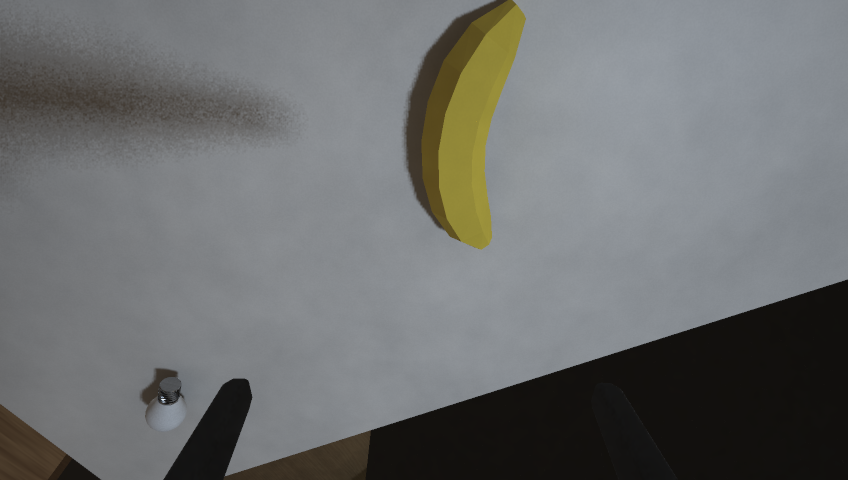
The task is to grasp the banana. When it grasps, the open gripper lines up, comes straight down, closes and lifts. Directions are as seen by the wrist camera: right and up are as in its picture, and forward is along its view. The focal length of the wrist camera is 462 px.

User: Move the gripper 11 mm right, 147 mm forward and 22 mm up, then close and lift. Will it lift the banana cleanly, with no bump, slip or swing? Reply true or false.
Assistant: false

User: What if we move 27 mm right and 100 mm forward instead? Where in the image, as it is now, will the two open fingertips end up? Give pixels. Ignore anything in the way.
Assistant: (413, 307) and (568, 310)

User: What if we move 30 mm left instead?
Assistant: (83, 386) and (428, 391)

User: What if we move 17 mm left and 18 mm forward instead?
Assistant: (205, 362) and (487, 365)

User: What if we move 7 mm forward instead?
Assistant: (263, 377) and (580, 381)

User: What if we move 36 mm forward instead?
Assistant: (302, 344) and (542, 347)

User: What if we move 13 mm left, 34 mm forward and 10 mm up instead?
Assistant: (250, 306) and (494, 310)

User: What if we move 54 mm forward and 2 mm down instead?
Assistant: (318, 336) and (527, 339)

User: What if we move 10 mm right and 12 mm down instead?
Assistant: (306, 455) and (648, 458)
